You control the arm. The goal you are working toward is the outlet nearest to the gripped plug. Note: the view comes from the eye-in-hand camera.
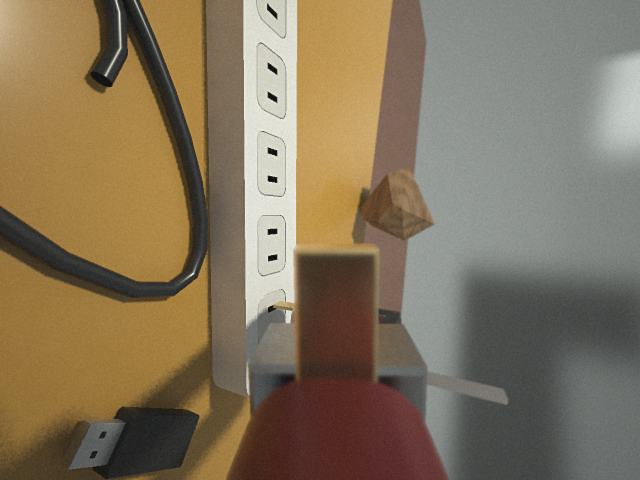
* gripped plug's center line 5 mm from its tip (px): [285, 318]
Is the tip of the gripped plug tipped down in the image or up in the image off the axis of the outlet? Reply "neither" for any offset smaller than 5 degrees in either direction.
neither
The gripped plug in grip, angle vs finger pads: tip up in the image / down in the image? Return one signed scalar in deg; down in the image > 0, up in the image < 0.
0
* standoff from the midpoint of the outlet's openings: 2.3 mm
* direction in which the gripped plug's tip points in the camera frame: [-0.89, -0.04, 0.45]
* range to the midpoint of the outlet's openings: 15.6 cm
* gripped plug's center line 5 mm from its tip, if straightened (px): [285, 318]
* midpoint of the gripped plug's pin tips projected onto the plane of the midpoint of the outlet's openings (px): [273, 316]
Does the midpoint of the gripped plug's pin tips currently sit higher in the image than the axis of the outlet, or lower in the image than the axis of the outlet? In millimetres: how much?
higher, 2.2 mm
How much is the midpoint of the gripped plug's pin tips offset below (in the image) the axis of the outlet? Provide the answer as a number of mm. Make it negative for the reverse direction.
-2.2
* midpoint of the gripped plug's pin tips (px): [276, 316]
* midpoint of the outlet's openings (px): [272, 320]
